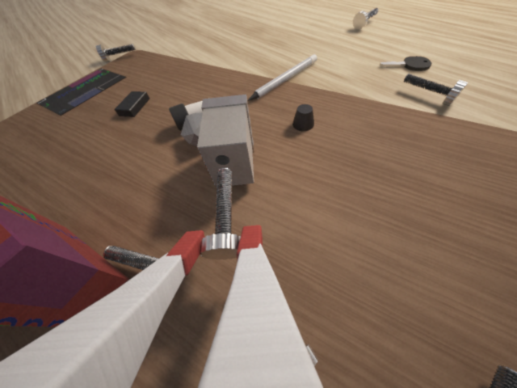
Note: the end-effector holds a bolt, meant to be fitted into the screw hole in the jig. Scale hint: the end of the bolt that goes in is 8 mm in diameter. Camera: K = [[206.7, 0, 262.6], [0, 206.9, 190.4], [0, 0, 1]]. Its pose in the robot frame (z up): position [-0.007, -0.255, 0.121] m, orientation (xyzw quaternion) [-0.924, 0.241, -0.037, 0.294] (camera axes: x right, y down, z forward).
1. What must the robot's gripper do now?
Tilt the bolt's tail end 3 deg toward the viewer, pivoting on its tip. Move the bolt 0.2 cm to the left and 0.3 cm away from the viewer. Then push it straight in.
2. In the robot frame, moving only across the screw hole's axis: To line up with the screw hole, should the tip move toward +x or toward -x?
-x
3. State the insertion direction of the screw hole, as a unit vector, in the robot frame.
[0.41, 0.91, 0.00]
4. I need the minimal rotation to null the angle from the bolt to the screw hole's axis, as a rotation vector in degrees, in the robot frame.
[-3, 1, 0]
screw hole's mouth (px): (222, 160)
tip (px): (224, 172)
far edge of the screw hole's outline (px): (222, 164)
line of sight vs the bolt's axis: 53 deg
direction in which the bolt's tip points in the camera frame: [-0.07, -0.85, 0.52]
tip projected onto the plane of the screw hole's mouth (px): (225, 157)
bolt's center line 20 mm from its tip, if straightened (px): (223, 203)
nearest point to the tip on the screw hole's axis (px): (221, 174)
